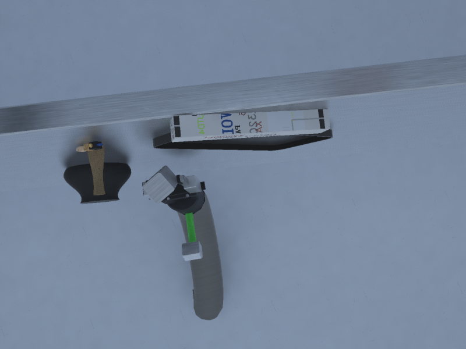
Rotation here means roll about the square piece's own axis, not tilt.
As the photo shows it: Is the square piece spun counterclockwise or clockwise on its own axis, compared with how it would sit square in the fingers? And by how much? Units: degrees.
Counterclockwise, 30°
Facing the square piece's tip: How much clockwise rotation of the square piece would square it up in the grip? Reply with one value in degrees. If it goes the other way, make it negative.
30
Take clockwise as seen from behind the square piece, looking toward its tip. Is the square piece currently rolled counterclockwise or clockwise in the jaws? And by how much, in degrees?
Clockwise, 30°
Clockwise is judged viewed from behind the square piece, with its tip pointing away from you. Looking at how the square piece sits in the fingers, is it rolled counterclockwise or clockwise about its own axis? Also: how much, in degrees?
Clockwise, 30°
